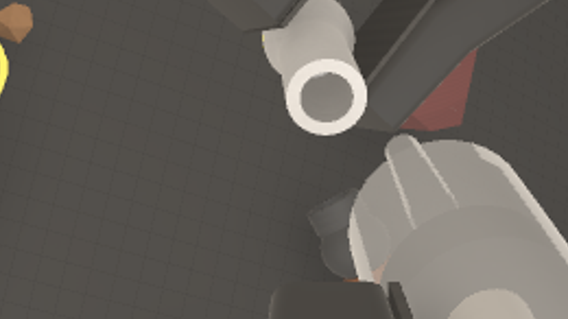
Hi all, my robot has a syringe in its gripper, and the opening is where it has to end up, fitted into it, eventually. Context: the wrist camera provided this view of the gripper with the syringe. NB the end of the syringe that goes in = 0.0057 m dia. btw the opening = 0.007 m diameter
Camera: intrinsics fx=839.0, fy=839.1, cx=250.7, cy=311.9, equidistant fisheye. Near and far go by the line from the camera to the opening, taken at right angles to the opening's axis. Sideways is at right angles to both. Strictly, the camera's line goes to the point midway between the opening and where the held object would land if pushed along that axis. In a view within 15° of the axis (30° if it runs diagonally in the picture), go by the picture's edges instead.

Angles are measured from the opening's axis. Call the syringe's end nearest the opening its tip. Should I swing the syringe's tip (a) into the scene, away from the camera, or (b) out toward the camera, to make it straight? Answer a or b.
b
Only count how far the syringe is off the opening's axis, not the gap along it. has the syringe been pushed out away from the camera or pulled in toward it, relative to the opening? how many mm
pushed out away from the camera, 8.5 mm
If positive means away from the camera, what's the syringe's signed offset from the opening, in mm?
+8.5 mm
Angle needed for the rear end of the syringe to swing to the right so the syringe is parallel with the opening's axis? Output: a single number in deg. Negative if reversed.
-1
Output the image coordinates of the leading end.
(402, 150)
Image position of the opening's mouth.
(326, 97)
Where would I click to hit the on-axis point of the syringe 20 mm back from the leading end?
(436, 219)
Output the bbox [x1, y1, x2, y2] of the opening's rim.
[300, 72, 353, 122]
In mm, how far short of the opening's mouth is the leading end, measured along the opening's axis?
5.3 mm
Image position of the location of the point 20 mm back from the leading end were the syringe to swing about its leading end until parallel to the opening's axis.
(435, 225)
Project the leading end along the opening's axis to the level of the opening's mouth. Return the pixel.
(395, 135)
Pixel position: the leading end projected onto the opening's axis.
(331, 112)
